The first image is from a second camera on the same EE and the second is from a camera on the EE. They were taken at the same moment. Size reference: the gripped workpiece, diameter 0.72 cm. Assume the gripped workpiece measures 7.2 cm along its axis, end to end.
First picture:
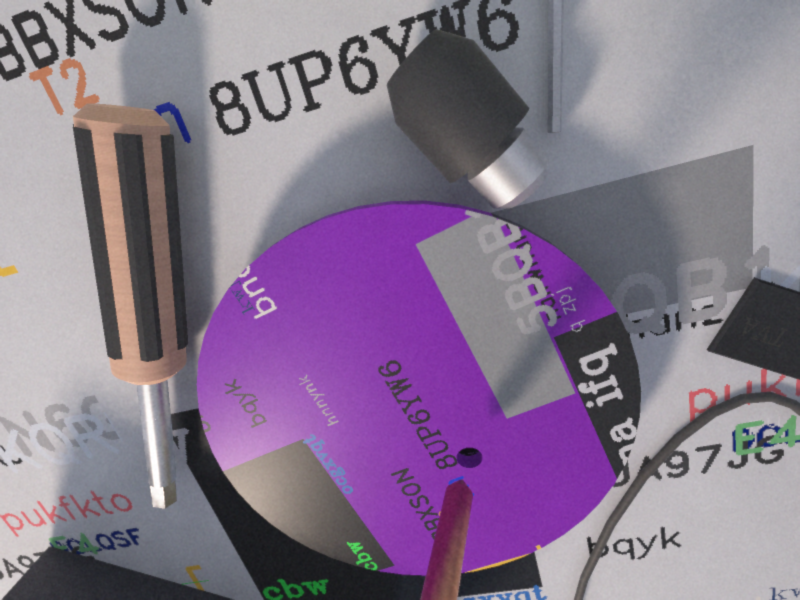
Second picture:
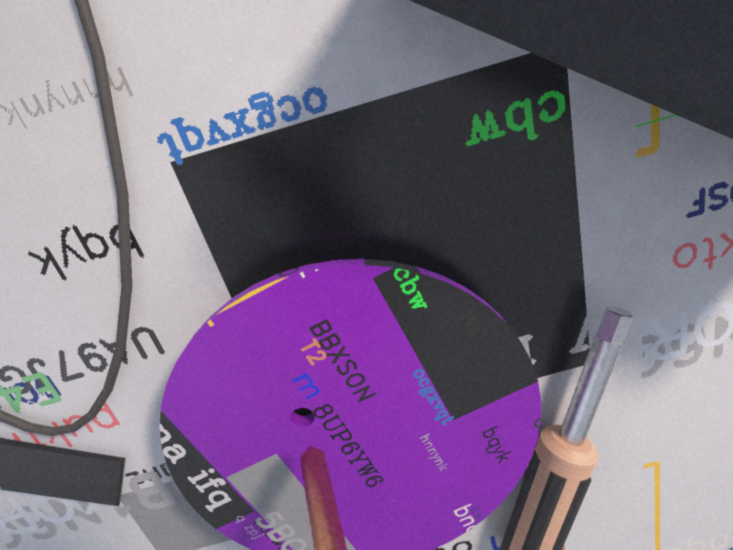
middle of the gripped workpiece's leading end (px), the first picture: (461, 481)
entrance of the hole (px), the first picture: (469, 457)
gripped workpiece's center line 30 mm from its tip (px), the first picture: (440, 589)
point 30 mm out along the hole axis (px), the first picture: (479, 550)
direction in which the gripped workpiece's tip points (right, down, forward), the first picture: [0.27, -0.38, 0.89]
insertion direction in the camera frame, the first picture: [0.07, -0.38, 0.92]
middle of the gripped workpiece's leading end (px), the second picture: (310, 447)
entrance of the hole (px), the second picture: (302, 417)
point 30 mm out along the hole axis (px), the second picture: (293, 501)
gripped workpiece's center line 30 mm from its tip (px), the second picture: (329, 543)
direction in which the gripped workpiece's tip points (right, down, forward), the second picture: [-0.27, -0.33, 0.90]
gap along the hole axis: 11.1 mm
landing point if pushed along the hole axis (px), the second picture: (312, 421)
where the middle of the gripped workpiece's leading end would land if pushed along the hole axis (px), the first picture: (459, 452)
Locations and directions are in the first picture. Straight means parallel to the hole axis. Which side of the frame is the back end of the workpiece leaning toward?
Left
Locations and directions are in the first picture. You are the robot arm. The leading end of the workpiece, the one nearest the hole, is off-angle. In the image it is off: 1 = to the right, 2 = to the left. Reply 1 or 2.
1
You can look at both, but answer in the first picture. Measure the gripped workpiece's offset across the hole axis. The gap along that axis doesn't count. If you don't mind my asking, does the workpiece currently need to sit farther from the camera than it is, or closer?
farther
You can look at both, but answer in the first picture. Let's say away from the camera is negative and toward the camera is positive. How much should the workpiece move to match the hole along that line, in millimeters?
-2.2 mm
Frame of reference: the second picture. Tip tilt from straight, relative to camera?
3° away from the camera.
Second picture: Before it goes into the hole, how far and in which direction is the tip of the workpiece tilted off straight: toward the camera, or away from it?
3° away from the camera
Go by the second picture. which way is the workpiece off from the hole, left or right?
right
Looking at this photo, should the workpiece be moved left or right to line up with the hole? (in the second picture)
It should be moved left.
